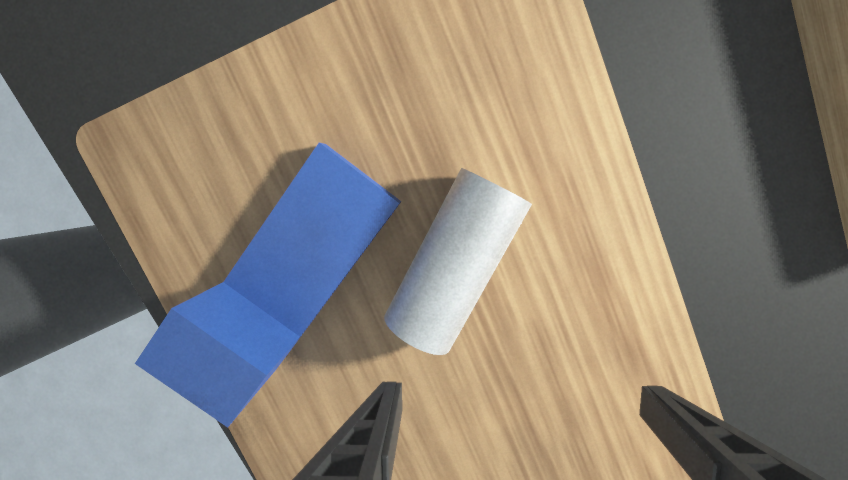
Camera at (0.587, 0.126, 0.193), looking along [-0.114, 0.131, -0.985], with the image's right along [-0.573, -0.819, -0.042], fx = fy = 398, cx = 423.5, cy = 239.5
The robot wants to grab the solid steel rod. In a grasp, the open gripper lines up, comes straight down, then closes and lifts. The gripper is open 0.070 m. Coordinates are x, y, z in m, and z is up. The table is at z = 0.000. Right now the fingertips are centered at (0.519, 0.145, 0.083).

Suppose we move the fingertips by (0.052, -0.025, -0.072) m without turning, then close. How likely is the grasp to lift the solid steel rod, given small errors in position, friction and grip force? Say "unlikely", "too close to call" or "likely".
too close to call
